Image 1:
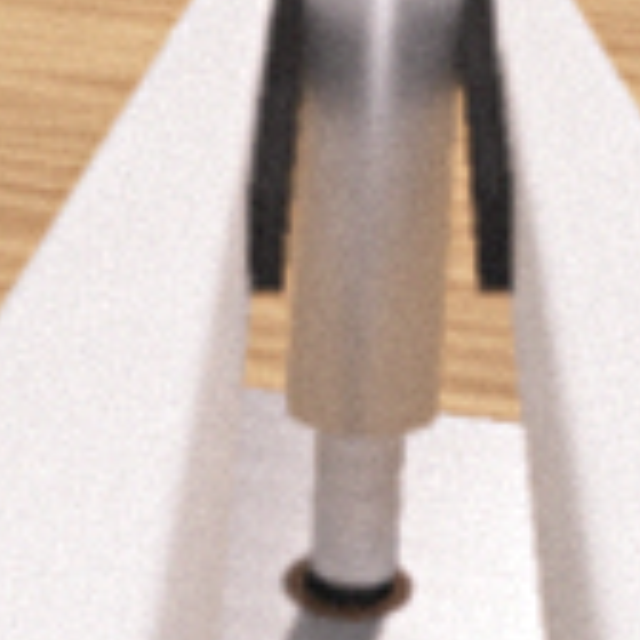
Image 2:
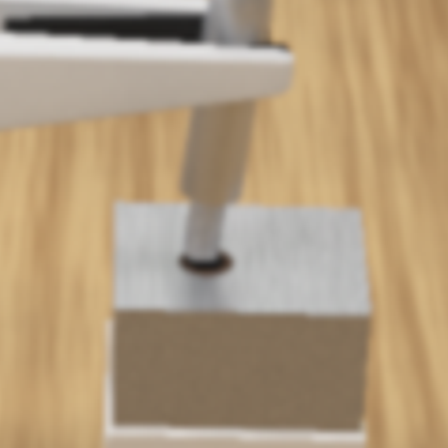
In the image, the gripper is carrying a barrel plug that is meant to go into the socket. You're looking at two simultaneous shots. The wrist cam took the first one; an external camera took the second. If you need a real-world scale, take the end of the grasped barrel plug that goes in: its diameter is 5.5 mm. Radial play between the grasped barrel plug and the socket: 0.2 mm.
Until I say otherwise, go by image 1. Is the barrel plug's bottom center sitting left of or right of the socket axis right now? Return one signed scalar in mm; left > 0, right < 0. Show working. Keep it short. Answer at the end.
Bottom at (353, 575), socket at (348, 585)
Gap along the axis ≈ 1.3 mm
Pushed straight in, it lands at (352, 594)
Its miss has a component of 4.4 px right
Scale that way ≈ 16.15 px/mm
Offset = 4.4 / 16.15 = 0.3 mm
Answer: -0.3
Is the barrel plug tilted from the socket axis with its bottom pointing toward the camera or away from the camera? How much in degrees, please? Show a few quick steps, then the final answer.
If it were straight, the barrel plug would be seen about 59° from end-on
It's seen about 65° from end-on
Its top leans 65 - 59 = 6° away from the camera, so its bottom points toward the camera
Answer: 6° toward
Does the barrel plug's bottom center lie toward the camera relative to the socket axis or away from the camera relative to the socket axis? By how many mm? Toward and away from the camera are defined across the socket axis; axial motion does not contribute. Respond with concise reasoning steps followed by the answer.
Image 1: bottom at (353, 575), socket at (348, 585)
Image 2: bottom at (199, 255), socket at (206, 261)
Let g be the gap along the axis, d the offset away from image 1's camera, and s the offset to the right in image 1
s ≈ 0.3 mm
In image 1 it looks 0.6 mm out along the axis: 0.85 g + 0.52 d = 0.6
In image 2 it looks -1.0 mm across the axis (right is positive): 0.98 d + 0.21 s = -1.0
Solving: g = 1.4 mm, d = -1.1 mm
Answer: 1.1 mm toward
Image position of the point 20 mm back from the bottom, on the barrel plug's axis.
(369, 267)
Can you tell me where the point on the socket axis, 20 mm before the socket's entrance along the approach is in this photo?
(364, 292)
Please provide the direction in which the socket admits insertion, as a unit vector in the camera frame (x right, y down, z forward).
[-0.05, 0.95, 0.31]
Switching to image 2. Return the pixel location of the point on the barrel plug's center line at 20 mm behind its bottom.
(219, 135)
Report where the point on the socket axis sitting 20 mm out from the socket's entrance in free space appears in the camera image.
(211, 142)
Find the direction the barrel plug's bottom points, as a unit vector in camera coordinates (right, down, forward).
[-0.14, 0.89, 0.43]
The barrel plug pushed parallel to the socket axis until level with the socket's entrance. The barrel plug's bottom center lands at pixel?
(199, 263)
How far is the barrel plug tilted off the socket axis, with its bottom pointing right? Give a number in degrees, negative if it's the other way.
-6
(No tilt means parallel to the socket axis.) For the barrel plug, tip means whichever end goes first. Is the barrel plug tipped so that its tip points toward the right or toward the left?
Its tip points toward the left.
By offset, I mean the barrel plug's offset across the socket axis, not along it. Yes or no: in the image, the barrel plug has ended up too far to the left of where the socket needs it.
Yes
